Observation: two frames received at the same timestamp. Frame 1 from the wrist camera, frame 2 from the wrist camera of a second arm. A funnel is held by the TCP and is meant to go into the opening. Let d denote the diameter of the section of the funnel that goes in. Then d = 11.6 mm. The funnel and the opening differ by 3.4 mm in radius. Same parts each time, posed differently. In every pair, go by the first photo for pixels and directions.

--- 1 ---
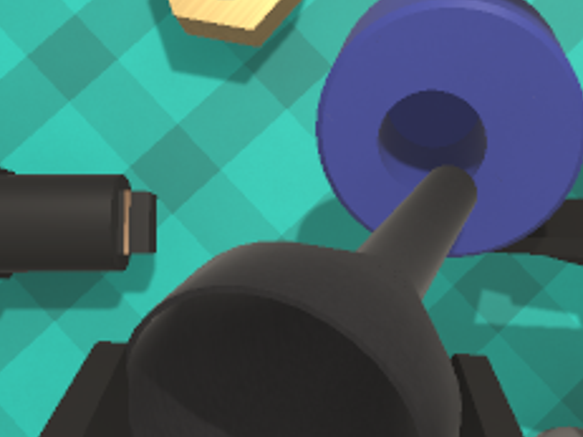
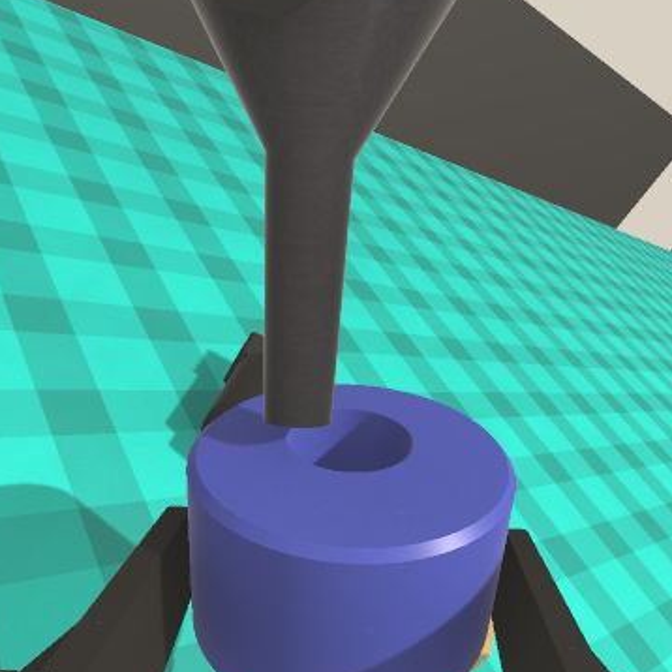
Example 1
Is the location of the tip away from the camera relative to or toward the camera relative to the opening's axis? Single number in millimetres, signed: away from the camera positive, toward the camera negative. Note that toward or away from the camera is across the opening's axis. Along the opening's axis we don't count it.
7.2

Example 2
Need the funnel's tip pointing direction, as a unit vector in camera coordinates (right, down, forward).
[0.35, -0.36, 0.87]

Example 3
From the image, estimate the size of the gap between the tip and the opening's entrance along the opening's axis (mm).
3.6 mm

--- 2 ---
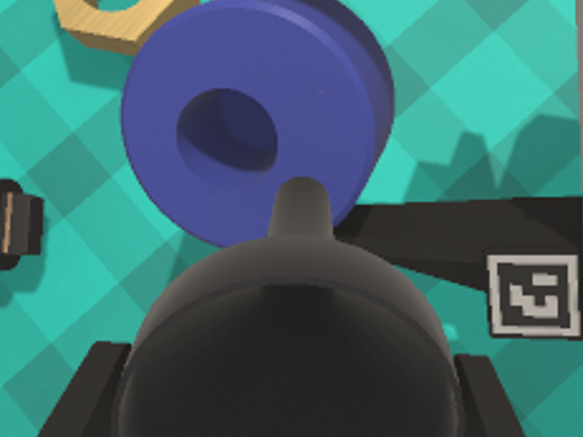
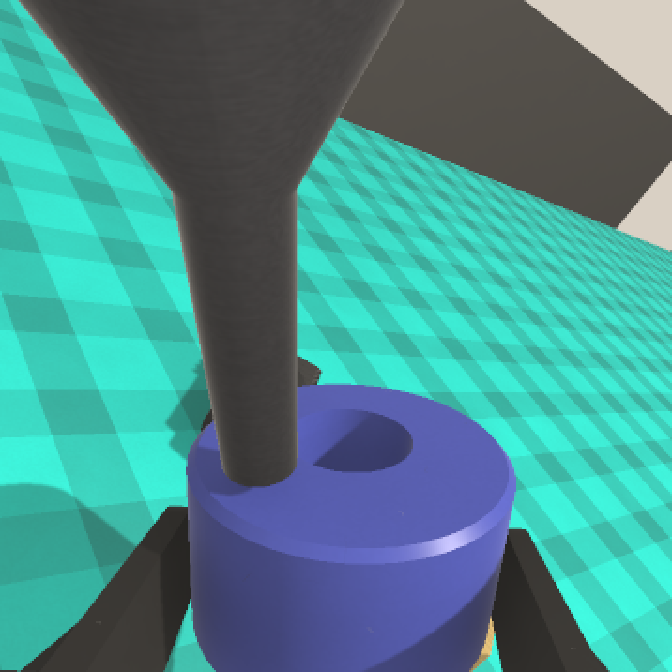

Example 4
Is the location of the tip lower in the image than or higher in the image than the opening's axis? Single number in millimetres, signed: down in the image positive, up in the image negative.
9.5

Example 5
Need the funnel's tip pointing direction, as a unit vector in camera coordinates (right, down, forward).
[-0.06, -0.32, 0.94]

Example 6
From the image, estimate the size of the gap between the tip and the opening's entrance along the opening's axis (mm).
3.2 mm
